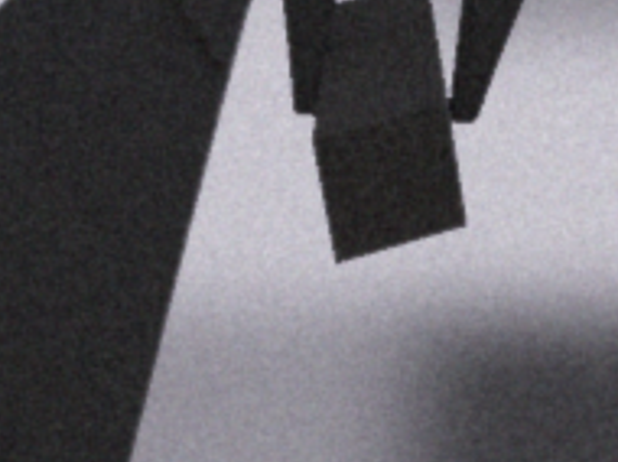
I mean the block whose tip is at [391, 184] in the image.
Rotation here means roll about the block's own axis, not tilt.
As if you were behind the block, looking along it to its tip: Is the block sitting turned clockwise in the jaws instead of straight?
yes

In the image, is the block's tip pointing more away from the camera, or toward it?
toward

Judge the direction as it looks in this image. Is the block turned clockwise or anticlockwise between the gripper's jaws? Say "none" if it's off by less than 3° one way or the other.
anticlockwise
